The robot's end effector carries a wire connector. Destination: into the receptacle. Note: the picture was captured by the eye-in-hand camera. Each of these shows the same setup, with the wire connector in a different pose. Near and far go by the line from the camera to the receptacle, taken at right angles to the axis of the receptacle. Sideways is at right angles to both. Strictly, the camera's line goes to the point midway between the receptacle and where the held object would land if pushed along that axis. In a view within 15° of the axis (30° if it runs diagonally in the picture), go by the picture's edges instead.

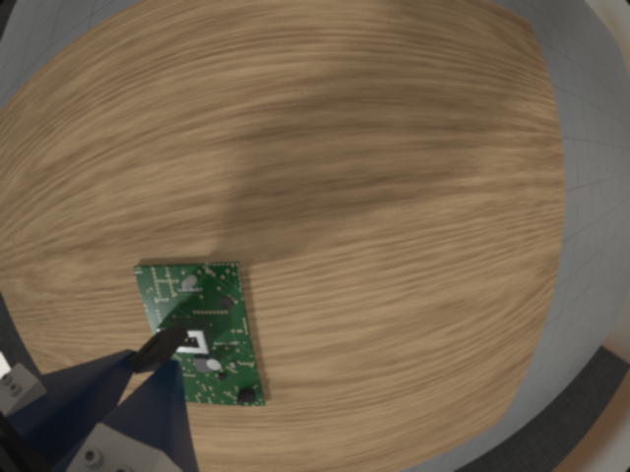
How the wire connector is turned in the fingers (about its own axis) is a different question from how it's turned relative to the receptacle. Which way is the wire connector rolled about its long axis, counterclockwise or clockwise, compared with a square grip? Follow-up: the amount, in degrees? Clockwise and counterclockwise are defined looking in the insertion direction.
21 deg counterclockwise
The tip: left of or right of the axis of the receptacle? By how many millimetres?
5 mm left
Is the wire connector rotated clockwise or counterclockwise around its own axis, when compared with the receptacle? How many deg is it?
21 deg counterclockwise
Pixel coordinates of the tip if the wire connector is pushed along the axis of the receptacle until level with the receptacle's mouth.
[173, 332]
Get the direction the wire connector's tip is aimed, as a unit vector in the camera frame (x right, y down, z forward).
[-0.03, -0.15, 0.99]

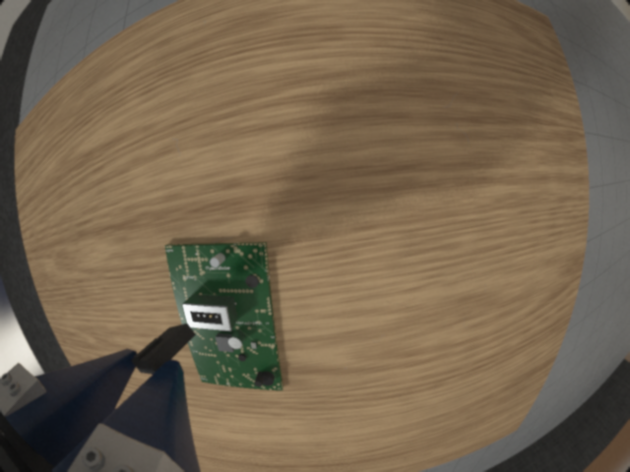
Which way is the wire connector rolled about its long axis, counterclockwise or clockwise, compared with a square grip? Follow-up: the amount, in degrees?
26 deg counterclockwise
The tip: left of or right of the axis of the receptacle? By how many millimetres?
4 mm left
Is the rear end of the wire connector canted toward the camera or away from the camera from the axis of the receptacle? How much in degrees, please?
15 deg away
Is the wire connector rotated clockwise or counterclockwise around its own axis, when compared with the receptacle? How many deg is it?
25 deg counterclockwise
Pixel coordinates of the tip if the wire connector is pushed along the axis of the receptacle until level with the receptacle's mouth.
[196, 313]
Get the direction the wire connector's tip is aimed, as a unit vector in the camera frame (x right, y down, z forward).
[0.26, -0.31, 0.91]

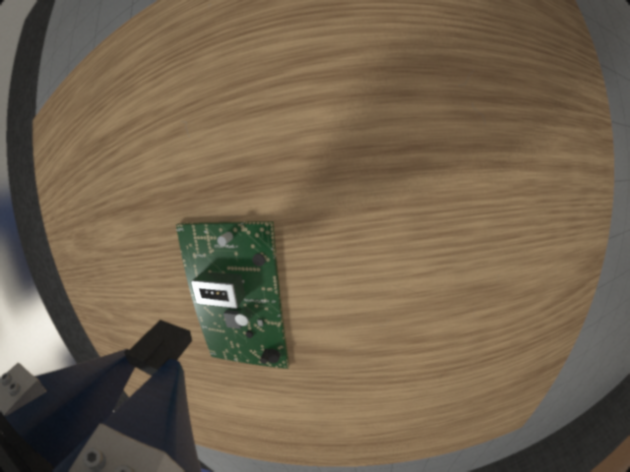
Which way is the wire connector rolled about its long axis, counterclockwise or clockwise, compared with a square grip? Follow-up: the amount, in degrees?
9 deg clockwise
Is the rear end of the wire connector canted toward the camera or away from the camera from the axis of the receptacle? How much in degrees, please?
0 deg
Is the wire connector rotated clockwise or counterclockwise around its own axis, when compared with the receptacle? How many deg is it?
9 deg clockwise
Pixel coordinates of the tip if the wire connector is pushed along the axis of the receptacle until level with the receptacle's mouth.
[202, 301]
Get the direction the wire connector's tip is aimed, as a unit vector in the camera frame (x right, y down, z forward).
[0.11, -0.29, 0.95]

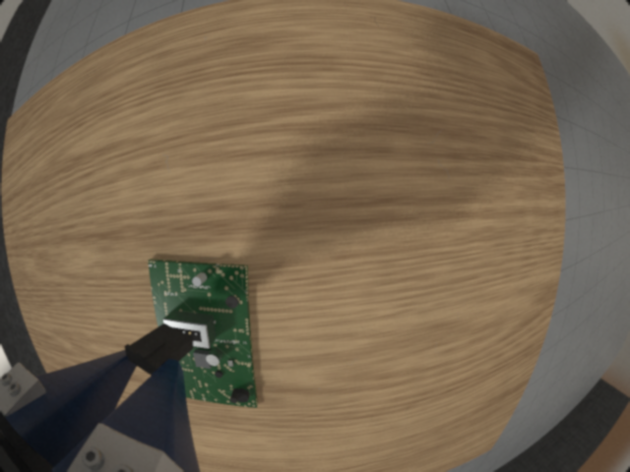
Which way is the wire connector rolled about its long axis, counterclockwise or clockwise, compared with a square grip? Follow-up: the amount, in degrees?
15 deg clockwise
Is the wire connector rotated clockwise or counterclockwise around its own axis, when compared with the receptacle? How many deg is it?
10 deg clockwise
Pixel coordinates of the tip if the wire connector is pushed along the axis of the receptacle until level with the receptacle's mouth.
[186, 325]
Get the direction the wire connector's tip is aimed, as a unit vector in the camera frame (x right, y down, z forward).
[0.15, -0.12, 0.98]

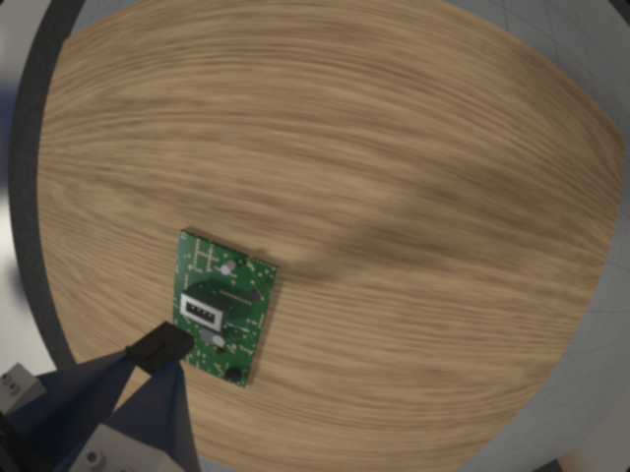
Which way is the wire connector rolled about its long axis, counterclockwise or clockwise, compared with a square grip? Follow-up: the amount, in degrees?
13 deg clockwise
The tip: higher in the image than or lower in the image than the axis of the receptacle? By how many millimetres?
0 mm
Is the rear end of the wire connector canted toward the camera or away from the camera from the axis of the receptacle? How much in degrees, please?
4 deg away
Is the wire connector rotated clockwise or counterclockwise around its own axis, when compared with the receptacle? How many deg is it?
7 deg counterclockwise
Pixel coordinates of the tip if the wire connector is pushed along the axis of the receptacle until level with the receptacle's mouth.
[199, 312]
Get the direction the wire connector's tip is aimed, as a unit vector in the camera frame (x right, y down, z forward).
[0.21, -0.21, 0.96]

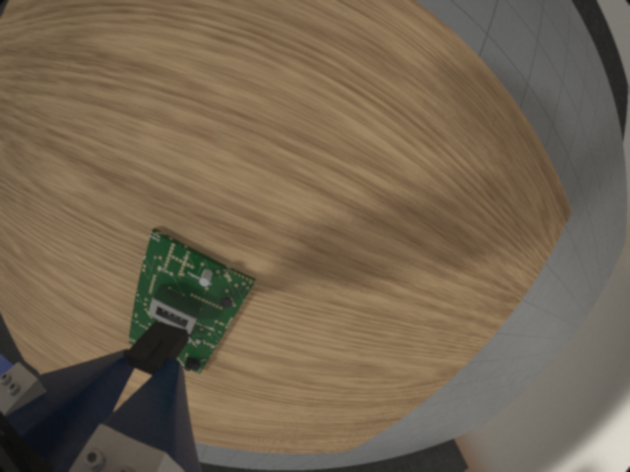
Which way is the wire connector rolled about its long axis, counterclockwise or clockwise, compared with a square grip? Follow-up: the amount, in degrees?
9 deg clockwise
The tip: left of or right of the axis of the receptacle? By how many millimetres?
2 mm right
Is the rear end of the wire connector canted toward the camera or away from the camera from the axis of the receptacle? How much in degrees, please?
3 deg toward
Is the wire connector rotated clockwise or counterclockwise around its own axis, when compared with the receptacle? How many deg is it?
25 deg counterclockwise
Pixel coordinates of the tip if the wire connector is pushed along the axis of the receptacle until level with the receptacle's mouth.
[178, 313]
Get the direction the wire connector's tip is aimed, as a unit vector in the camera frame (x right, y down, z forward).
[0.01, -0.26, 0.97]

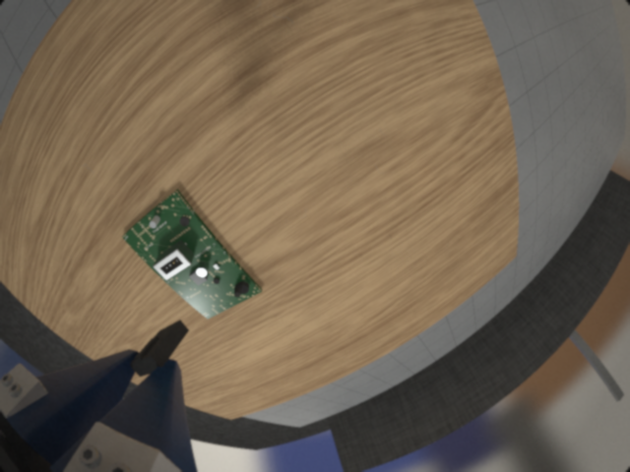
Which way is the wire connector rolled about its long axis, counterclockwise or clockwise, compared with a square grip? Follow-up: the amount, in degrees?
29 deg counterclockwise
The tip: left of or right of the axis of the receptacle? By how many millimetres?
10 mm right
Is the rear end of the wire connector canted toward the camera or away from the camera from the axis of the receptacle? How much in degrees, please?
7 deg toward
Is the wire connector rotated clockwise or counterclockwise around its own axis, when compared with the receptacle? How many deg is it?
2 deg counterclockwise
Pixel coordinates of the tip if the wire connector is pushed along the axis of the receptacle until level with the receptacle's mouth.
[192, 260]
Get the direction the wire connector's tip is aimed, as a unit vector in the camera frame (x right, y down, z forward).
[0.01, -0.26, 0.97]

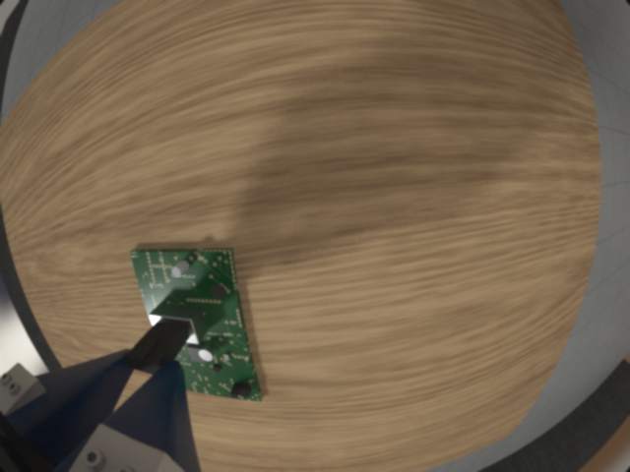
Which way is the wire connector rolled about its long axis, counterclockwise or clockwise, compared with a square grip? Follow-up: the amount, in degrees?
0 deg
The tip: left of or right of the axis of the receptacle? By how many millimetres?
0 mm
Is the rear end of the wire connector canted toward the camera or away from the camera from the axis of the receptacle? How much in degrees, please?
0 deg
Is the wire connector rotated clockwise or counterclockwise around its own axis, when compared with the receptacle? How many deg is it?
0 deg
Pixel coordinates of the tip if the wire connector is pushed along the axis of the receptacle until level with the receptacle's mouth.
[172, 329]
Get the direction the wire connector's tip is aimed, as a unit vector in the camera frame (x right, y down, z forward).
[0.01, -0.26, 0.97]
